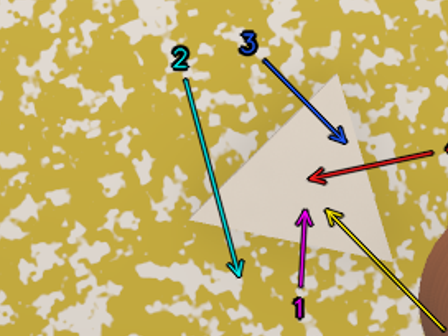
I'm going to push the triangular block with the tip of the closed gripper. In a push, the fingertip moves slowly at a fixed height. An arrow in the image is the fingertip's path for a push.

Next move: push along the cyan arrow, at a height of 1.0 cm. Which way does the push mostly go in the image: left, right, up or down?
down

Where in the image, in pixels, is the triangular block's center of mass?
[305, 183]

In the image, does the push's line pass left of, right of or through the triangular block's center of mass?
Left of it

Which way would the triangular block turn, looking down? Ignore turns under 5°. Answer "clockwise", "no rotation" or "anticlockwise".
anticlockwise
